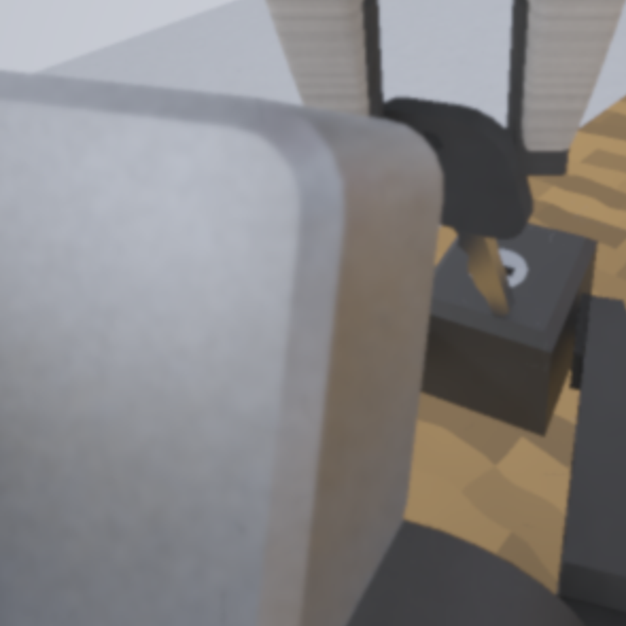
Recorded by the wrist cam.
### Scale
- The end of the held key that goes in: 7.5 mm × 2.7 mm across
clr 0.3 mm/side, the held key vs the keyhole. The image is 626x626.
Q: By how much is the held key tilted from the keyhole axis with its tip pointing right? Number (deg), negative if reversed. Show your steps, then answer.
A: Tip at [499, 310]
50 mm back along its center line: [437, 132]
If it were straight, that would be at [504, 99]
The difference has a component of 64.8 px left
At about 5.97 px/mm, that's 64.8 / 5.97 = 10.9 mm
Its back end leans asin(10.9 / 50) = 13° that way, so its tip points right
Answer: 13

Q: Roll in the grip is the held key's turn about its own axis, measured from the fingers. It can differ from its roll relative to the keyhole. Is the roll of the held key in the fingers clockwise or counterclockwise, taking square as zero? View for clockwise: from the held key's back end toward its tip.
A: Clockwise

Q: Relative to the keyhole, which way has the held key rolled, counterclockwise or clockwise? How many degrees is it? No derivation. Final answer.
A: 7° clockwise

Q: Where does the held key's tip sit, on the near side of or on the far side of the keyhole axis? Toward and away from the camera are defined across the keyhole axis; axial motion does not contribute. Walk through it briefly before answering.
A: Tip at [499, 310], keyhole at [497, 268]
Gap along the axis ≈ 0.6 mm
Pushed straight in, it lands at [499, 312]
Its miss has a component of 44.0 px to the near side
Scale that way ≈ 3.16 px/mm
Offset = 44.0 / 3.16 = 13.9 mm
Answer: Near side

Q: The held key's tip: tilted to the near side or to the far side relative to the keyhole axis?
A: Far side
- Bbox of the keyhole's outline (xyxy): [478, 259, 516, 277]
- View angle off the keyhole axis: 48°
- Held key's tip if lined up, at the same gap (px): [497, 266]
